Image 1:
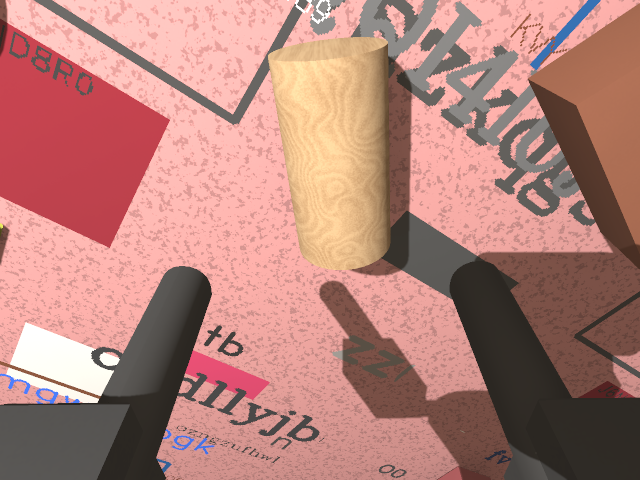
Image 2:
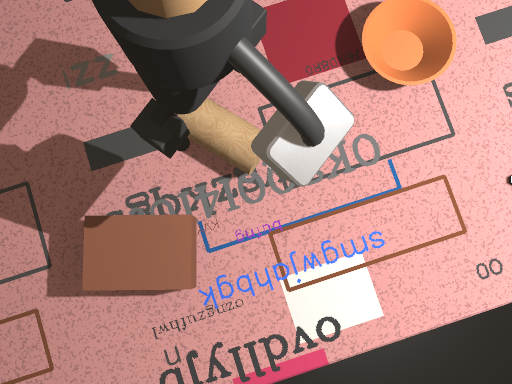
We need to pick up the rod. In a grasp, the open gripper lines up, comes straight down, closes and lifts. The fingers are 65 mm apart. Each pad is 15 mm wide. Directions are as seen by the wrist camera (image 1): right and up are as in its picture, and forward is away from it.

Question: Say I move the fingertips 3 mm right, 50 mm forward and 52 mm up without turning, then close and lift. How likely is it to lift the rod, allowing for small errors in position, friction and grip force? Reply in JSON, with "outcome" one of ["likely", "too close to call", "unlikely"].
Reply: {"outcome": "likely"}

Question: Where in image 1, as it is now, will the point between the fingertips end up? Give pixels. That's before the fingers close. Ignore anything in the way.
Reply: (334, 137)

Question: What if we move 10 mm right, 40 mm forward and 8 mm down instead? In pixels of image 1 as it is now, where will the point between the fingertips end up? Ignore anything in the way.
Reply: (354, 291)

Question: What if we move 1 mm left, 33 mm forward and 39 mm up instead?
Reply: (323, 163)
